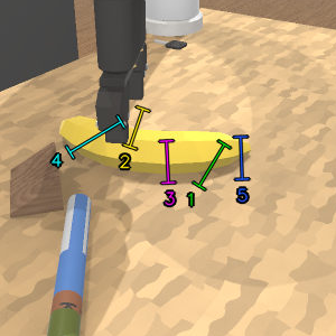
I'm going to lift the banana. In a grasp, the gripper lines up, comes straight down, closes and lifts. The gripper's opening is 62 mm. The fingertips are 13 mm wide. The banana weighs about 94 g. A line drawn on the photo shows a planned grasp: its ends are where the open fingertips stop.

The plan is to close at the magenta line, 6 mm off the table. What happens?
It's held firmly, and lifts cleanly.
